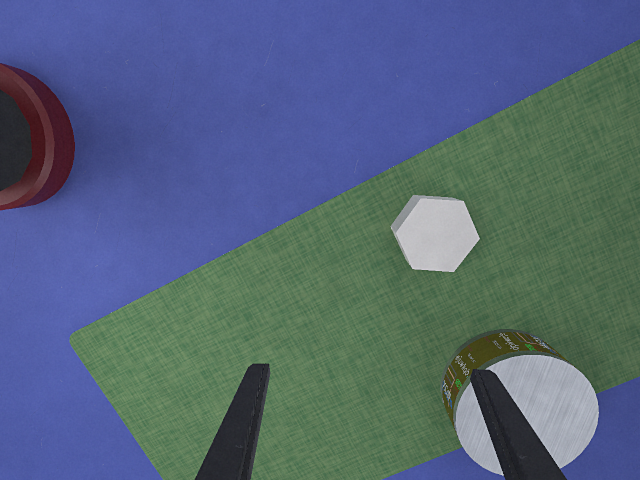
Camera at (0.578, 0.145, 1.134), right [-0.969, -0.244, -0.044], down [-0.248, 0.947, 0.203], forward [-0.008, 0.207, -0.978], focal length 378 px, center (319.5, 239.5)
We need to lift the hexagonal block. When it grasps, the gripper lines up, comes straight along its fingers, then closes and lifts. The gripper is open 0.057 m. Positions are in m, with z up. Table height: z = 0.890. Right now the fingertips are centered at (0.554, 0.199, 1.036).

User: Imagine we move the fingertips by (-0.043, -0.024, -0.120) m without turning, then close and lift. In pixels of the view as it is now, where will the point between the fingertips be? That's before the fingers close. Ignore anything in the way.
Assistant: (434, 241)

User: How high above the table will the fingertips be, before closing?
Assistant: 0.026 m

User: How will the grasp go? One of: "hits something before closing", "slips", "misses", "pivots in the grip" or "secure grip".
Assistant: misses

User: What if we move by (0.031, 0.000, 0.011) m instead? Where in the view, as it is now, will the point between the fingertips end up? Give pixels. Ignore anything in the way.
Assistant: (255, 365)

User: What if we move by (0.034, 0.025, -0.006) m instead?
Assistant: (239, 403)

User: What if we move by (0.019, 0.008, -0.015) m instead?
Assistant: (304, 353)
